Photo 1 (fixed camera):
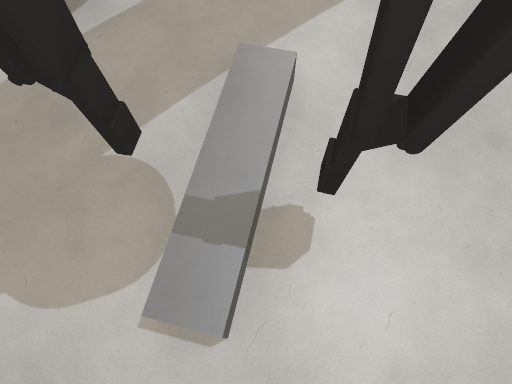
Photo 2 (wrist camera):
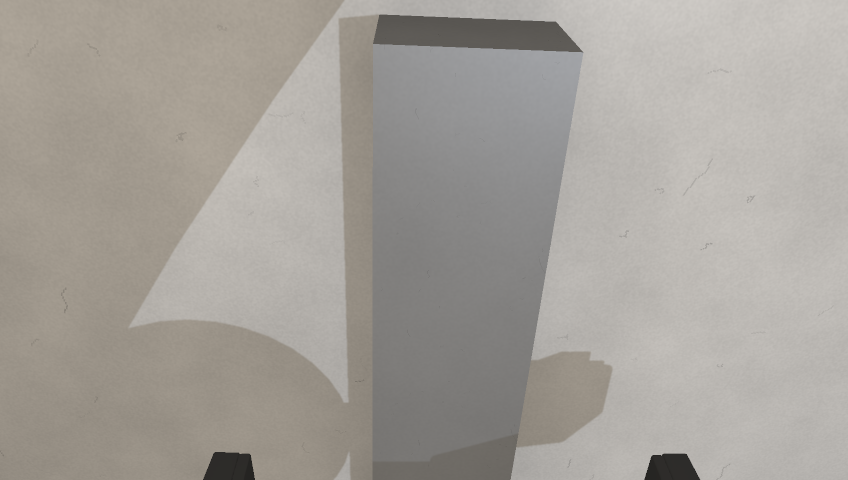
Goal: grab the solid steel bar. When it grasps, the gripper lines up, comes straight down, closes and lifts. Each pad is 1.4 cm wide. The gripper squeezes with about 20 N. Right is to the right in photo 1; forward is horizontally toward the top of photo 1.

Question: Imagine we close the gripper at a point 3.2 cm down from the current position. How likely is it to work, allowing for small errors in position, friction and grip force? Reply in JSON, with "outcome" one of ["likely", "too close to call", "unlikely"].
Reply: {"outcome": "likely"}
